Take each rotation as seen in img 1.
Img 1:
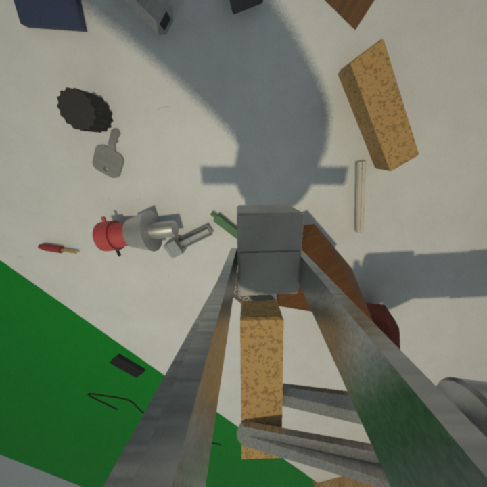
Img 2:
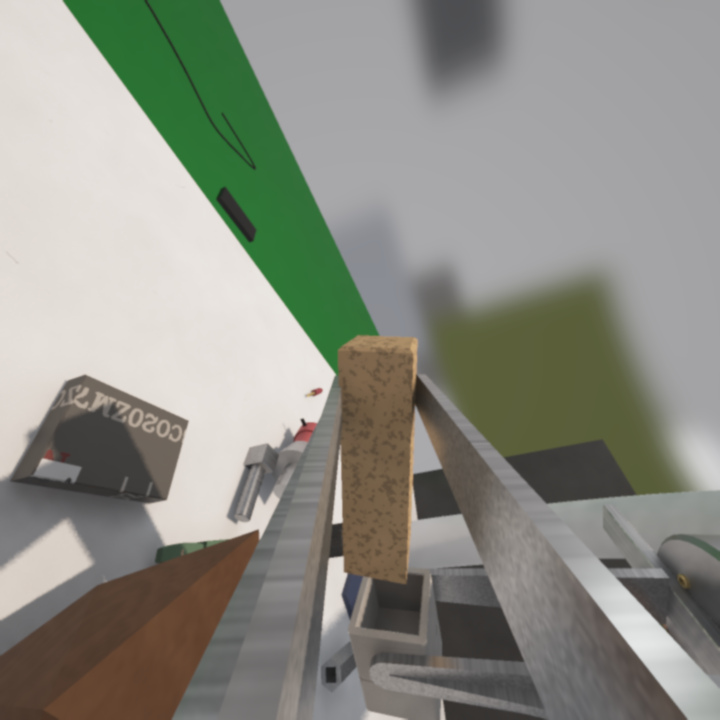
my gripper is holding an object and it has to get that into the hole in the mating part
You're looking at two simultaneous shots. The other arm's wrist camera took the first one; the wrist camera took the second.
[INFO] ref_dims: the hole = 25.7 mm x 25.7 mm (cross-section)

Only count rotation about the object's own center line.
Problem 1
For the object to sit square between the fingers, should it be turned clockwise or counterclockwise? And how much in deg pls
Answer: Clockwise, 14°
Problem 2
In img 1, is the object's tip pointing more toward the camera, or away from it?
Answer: Toward
